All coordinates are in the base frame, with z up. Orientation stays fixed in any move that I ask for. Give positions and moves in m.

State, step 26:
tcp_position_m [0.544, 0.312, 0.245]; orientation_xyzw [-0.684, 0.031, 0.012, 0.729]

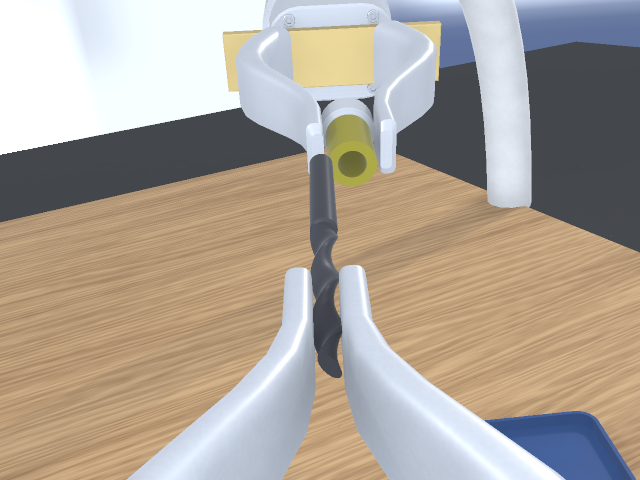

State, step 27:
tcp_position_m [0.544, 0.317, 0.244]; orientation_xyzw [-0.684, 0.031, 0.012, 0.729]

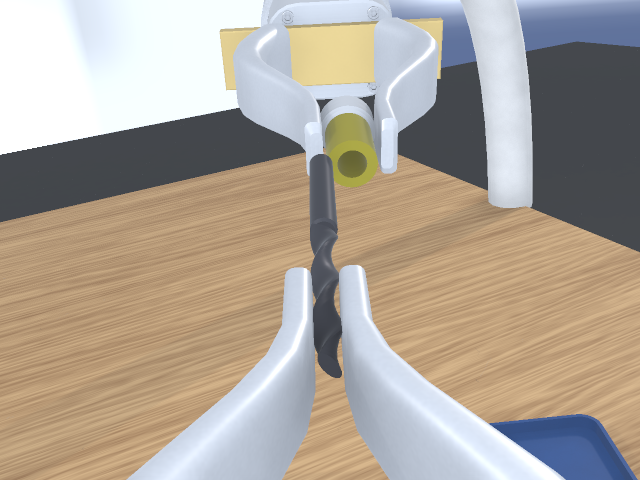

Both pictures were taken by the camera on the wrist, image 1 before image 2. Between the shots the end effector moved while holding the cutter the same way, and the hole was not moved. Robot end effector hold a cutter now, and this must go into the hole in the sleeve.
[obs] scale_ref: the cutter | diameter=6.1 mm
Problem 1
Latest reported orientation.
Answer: [-0.684, 0.031, 0.012, 0.729]
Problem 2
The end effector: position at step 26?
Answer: [0.544, 0.312, 0.245]
